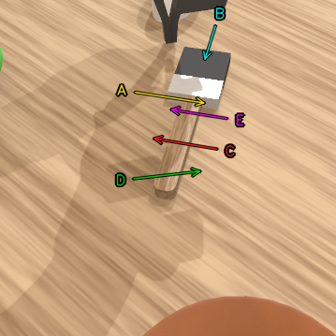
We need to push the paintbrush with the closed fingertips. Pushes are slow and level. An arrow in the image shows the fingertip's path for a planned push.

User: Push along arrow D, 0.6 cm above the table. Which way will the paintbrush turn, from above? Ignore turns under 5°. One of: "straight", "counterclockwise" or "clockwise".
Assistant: counterclockwise
